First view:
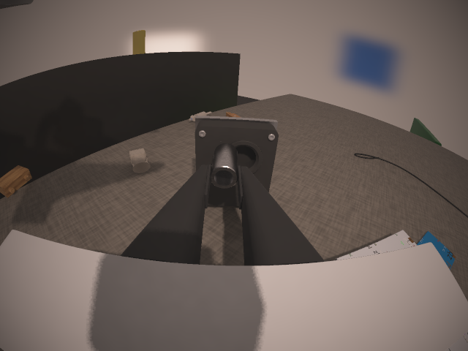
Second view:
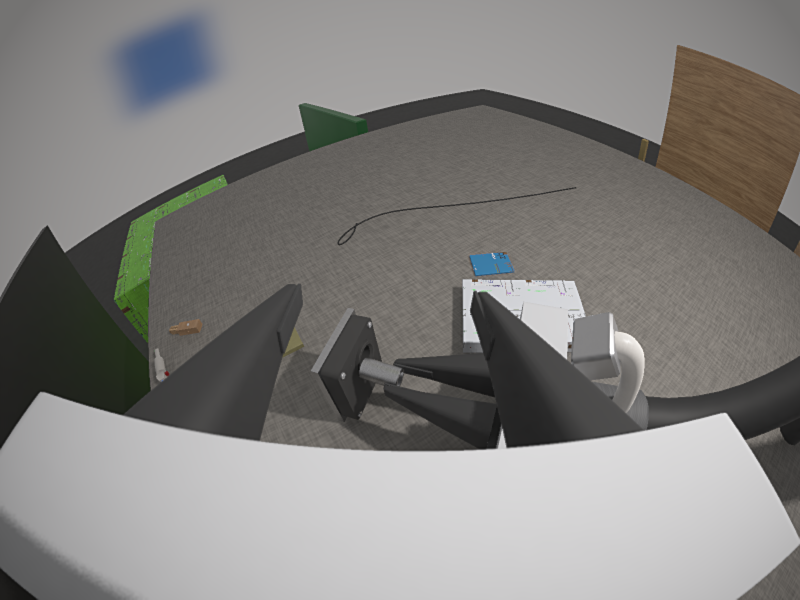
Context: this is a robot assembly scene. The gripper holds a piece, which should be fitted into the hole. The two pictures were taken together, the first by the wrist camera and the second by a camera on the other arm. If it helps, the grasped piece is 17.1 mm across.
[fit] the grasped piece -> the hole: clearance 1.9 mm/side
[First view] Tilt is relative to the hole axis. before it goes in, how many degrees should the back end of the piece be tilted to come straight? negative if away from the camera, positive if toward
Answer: +3.0°
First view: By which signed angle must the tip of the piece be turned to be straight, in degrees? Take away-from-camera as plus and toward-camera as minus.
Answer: +3.0°
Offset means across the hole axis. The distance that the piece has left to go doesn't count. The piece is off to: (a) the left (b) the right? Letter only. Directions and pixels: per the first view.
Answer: a
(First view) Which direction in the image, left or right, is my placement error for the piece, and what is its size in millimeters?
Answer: Left, 12.2 mm
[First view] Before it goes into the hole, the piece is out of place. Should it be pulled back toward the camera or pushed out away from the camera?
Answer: Pushed out
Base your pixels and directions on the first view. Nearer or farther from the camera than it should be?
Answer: nearer
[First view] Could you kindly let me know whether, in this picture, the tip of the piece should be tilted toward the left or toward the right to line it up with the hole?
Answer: The tip should be tilted toward the left.
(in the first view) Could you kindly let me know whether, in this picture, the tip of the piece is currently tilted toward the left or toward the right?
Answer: The tip is tilted toward the right.
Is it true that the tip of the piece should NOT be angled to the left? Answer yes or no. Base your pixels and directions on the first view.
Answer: no
